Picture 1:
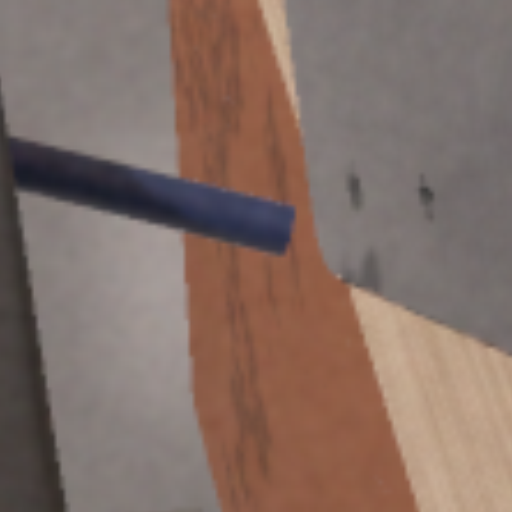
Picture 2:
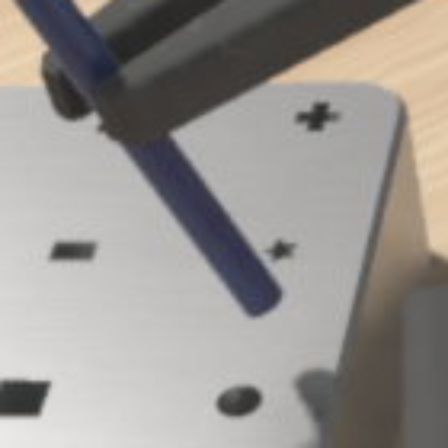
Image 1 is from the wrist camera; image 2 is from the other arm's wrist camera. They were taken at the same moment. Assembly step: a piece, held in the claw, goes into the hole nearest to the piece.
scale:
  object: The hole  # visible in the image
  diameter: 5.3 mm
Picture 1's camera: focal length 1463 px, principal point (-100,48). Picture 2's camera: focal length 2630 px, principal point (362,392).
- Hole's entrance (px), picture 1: (354,188)
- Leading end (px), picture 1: (287,231)
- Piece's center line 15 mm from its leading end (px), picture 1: (135,193)
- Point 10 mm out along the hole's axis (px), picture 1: (255,200)
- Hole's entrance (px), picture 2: (239,401)
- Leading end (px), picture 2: (263,301)
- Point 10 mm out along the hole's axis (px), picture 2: (224,335)
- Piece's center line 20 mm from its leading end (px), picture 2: (171,174)
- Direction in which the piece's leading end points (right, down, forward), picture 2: [0.48, 0.66, 0.58]
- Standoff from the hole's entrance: 8.5 mm
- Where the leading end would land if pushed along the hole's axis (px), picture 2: (276,356)
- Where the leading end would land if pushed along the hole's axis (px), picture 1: (376,221)
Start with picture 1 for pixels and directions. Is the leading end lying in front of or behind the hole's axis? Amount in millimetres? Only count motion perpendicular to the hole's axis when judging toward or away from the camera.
In front, 7.2 mm
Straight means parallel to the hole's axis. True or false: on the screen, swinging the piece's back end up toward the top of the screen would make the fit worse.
True
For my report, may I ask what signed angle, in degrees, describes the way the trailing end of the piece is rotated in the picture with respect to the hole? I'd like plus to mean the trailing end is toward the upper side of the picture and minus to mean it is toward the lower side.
+21°
